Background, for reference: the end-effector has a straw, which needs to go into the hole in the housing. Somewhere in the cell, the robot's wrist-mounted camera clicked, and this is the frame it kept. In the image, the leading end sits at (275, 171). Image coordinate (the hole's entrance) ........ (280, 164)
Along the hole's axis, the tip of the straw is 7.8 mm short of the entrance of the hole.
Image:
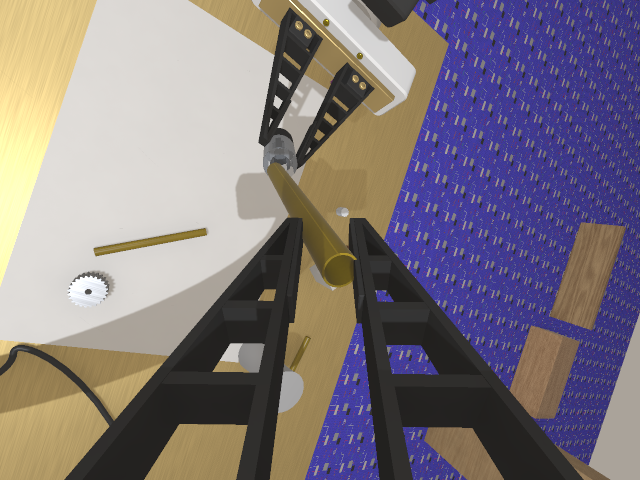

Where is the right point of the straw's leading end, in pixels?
(283, 170)
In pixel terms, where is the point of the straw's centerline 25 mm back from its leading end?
(281, 180)
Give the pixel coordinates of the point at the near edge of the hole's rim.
(279, 154)
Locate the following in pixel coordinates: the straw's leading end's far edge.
(276, 179)
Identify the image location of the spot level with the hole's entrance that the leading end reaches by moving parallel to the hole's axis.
(275, 166)
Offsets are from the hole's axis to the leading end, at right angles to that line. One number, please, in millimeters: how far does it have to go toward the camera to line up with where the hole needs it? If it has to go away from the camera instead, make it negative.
+1 mm
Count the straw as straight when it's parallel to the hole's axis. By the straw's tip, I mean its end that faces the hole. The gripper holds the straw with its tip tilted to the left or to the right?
The tip is tilted to the left.
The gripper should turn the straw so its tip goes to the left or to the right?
So the tip goes to the right.
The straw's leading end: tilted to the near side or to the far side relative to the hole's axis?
far side
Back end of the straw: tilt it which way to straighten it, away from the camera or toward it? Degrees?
Away from the camera, 8°
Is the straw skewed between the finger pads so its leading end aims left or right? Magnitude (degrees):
16° left
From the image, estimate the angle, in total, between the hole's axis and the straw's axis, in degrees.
11
